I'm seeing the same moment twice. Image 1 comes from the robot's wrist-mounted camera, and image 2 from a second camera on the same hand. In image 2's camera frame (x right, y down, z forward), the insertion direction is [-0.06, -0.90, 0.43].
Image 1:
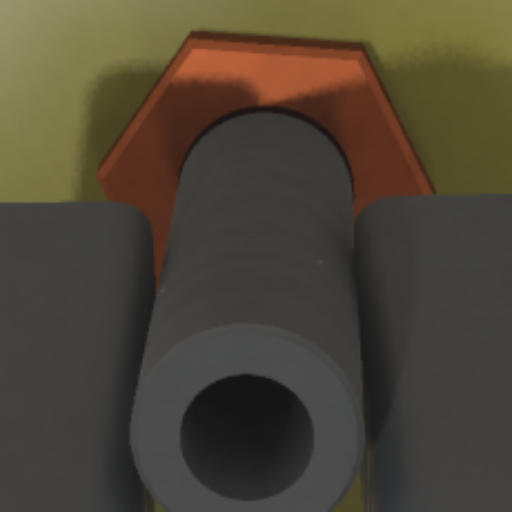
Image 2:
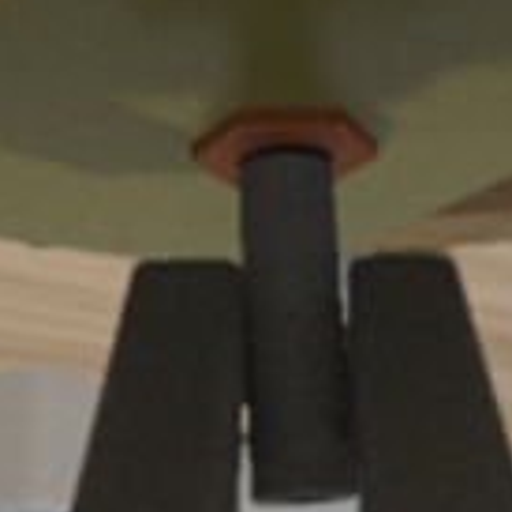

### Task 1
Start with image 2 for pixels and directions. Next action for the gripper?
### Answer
It's lined up and straight, so push it straight in.

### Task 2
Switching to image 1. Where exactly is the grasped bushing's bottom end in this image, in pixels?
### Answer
(265, 196)

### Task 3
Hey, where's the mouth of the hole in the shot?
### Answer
(265, 191)

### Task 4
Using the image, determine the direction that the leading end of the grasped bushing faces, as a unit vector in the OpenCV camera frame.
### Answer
[0.04, -0.18, 0.98]

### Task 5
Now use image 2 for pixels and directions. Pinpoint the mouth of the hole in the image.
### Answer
(285, 162)

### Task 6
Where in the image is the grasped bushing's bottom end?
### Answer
(285, 173)

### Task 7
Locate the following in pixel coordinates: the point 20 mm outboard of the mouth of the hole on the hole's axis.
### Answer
(297, 376)

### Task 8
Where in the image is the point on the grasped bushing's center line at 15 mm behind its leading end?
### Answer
(294, 331)

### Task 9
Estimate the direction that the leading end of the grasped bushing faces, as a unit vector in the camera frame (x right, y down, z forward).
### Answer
[-0.05, -0.90, 0.43]

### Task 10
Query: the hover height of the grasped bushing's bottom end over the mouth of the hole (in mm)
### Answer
1

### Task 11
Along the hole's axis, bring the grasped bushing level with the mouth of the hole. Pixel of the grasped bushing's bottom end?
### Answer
(285, 162)

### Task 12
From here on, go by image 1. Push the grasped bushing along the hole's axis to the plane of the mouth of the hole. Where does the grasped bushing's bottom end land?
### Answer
(265, 190)
